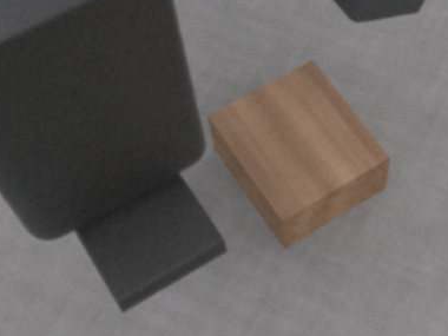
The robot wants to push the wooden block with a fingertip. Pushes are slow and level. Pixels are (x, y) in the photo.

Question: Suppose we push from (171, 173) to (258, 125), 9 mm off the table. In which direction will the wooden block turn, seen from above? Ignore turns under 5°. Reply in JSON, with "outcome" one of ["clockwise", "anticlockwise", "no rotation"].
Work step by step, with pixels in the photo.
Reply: In the photo, it goes mostly right.
The center of mass is at (298, 153).
The push's line passes above the center of mass.
Pushing right, above the center of mass, turns it clockwise.
Answer: {"outcome": "clockwise"}
